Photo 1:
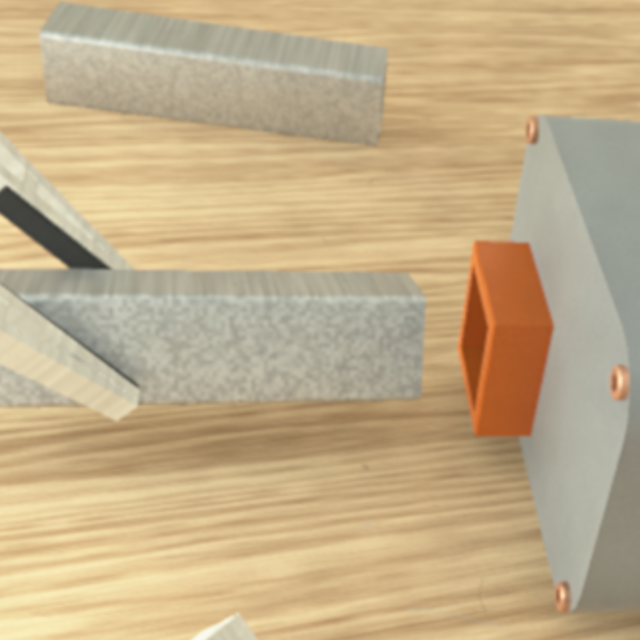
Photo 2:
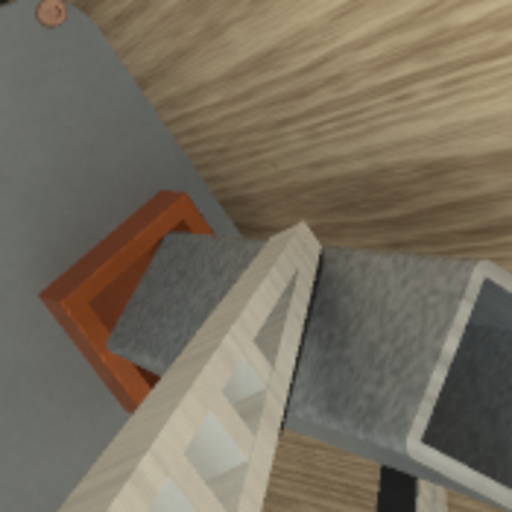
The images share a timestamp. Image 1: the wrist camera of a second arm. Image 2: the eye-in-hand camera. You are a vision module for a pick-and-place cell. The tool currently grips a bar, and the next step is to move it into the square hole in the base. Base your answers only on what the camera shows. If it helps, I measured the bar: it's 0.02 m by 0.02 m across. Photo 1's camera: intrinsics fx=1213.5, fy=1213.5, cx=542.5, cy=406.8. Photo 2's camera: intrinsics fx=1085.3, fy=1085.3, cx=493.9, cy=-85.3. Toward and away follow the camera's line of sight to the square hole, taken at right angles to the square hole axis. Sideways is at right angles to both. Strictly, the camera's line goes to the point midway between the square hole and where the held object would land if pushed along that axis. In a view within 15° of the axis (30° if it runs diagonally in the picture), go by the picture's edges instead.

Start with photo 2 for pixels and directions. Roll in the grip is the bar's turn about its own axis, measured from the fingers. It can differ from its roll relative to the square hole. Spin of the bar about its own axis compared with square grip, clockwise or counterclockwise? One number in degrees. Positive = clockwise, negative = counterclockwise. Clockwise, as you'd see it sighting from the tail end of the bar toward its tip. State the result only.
-22

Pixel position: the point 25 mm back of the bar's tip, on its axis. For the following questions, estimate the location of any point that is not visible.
(255, 329)

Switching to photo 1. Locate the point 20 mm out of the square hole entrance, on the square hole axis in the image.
(369, 335)

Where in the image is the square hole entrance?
(473, 337)

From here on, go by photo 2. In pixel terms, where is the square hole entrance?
(169, 304)

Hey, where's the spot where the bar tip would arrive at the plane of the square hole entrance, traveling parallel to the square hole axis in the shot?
(158, 304)

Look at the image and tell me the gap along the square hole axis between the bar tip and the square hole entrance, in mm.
11.9

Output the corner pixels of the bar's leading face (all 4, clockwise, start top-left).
(169, 228), (265, 282), (207, 399), (103, 348)

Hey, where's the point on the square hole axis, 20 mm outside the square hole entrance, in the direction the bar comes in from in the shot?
(222, 319)

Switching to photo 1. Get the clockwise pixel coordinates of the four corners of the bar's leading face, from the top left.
(406, 270), (425, 296), (421, 402), (402, 369)

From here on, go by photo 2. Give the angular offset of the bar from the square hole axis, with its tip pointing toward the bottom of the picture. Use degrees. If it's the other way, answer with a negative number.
1

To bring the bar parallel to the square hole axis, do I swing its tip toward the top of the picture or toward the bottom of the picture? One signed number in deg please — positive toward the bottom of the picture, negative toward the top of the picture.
-1

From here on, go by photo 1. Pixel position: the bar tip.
(413, 334)

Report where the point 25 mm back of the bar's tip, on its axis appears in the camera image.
(278, 335)

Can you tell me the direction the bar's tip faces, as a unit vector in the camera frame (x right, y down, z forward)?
[0.96, -0.02, 0.28]

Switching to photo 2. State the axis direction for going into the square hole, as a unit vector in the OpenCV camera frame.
[-0.64, 0.15, 0.75]

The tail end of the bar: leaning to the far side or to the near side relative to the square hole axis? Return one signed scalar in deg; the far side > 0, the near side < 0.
-3

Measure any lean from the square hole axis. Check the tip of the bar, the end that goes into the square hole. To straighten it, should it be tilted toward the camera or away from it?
Toward the camera

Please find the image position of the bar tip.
(188, 313)

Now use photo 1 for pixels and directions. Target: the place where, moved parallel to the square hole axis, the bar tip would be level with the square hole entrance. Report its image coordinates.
(475, 336)

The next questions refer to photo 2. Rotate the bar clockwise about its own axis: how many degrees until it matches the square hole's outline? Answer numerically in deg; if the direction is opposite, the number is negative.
22

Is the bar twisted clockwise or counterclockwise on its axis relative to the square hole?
Counterclockwise

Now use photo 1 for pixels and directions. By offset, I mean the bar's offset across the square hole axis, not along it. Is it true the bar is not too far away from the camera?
Yes

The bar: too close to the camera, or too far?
Too close
